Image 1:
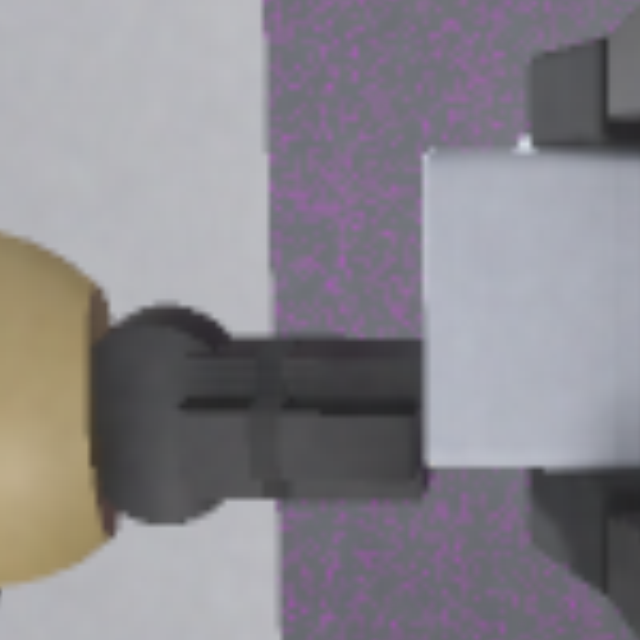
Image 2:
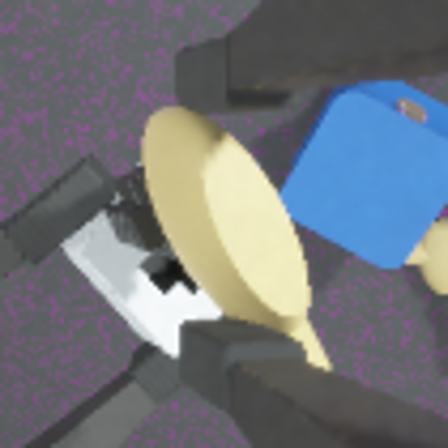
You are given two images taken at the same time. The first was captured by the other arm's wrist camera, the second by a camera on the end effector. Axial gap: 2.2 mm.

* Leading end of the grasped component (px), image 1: [426, 421]
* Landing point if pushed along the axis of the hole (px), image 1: [448, 421]
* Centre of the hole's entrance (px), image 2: [180, 253]
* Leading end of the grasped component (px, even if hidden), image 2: [143, 207]
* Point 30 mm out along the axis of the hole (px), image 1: [155, 298]
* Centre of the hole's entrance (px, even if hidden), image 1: [447, 300]
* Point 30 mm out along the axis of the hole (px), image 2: [228, 266]
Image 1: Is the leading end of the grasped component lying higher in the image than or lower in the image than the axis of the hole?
Lower
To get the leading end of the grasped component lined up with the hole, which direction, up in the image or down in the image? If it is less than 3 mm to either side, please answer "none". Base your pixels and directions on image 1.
Up
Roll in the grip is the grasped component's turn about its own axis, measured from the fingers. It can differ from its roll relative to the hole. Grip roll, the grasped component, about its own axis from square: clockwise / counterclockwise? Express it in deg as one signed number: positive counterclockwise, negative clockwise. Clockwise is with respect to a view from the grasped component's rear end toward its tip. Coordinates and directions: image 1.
+27
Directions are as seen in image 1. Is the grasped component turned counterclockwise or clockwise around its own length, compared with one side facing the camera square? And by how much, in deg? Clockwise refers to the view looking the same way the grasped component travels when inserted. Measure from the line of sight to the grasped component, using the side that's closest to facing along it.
Clockwise, 22°
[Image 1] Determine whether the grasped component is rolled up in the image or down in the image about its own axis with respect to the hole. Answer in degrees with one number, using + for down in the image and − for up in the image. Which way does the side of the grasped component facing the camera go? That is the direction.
+14
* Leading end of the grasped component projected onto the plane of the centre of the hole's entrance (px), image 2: [141, 206]
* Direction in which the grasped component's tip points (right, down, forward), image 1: [1.00, 0.01, -0.07]
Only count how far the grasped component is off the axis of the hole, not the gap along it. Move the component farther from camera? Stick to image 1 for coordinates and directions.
No
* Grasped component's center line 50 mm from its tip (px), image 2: [225, 223]
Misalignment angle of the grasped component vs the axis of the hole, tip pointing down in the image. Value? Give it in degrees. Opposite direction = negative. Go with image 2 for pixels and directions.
-1
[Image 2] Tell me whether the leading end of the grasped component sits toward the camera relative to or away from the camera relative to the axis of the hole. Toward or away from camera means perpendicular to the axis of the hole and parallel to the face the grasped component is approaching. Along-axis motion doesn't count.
Toward
